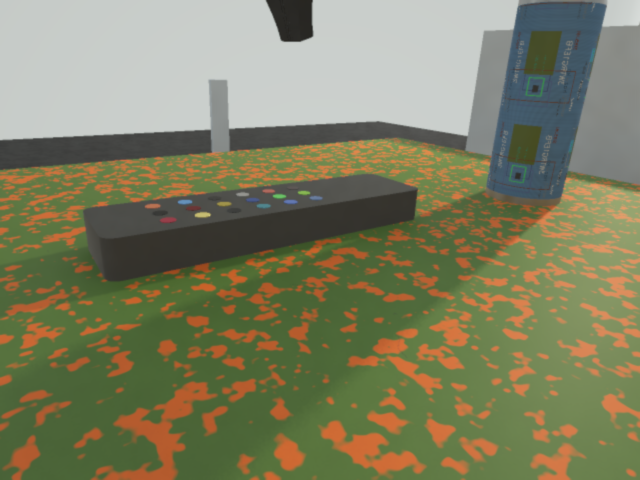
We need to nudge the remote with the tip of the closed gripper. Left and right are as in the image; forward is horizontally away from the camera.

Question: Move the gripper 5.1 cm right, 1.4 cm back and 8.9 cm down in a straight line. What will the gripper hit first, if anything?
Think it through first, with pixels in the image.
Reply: Path of the gripper's tip: (297, 39) to (376, 201)
Height above the table: 10.0 cm to 1.0 cm
After 9.2 cm, a finger hits the remote at (364, 188).
Answer: The remote
